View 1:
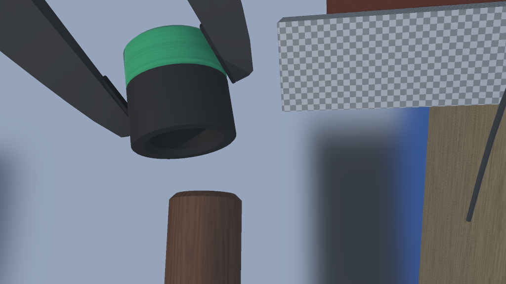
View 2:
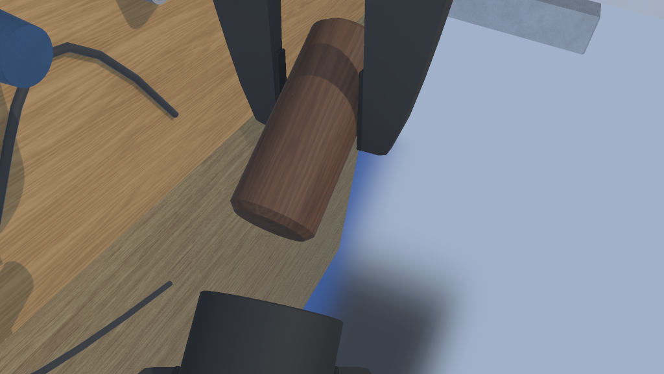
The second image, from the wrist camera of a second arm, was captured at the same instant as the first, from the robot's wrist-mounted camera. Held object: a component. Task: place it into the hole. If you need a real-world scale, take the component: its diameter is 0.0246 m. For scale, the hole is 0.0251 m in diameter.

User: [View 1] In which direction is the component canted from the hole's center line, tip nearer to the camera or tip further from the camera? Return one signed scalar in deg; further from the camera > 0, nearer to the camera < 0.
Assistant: -4
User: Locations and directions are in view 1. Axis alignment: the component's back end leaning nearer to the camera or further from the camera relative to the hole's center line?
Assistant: further
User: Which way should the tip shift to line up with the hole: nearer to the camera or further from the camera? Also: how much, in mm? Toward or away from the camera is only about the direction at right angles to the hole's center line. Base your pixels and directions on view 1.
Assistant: further, 2.9 mm
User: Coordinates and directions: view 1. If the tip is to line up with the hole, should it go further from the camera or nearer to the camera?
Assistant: further
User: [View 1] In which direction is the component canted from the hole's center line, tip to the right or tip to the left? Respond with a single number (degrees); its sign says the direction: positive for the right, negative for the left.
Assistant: +9
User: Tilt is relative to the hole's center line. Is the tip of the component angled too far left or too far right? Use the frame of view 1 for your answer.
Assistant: Too far right
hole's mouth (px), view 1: (184, 143)
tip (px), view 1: (205, 194)
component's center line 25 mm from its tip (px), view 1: (203, 271)
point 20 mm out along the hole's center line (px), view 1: (191, 197)
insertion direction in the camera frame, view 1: [-0.16, -0.94, 0.30]
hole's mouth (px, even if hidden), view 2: (272, 306)
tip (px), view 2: (269, 225)
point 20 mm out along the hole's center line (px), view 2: (289, 232)
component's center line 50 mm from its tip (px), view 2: (338, 70)
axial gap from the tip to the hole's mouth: 20.5 mm
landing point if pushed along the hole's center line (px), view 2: (251, 302)
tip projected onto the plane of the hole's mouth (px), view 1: (198, 138)
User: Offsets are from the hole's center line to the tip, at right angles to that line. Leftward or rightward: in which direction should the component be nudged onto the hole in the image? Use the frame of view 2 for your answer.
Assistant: Rightward
